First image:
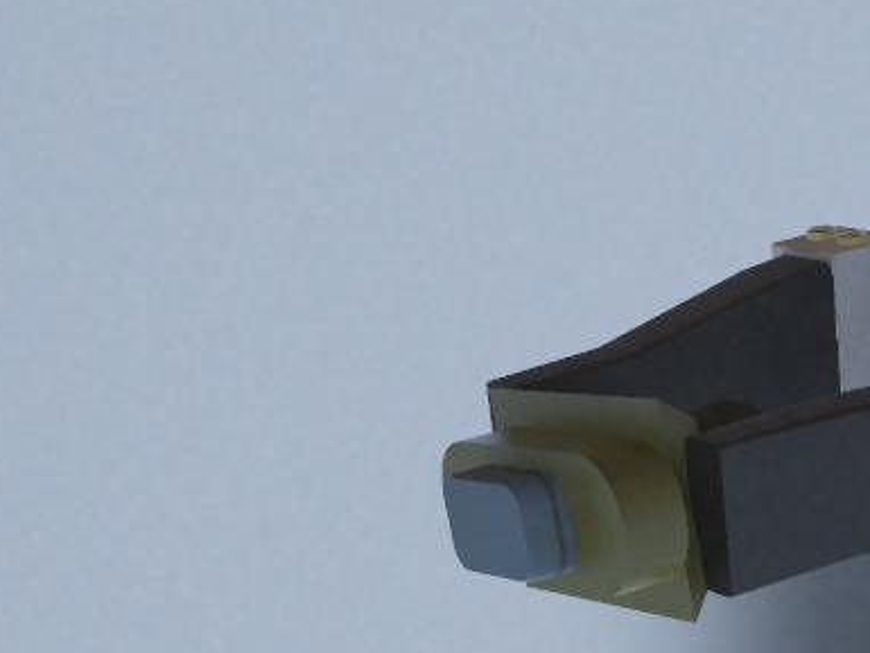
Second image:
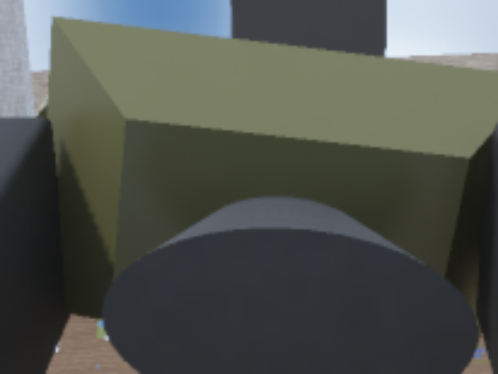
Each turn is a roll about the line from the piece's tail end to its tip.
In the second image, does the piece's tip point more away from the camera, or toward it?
away

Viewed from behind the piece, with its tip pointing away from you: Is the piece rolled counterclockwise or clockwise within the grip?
clockwise
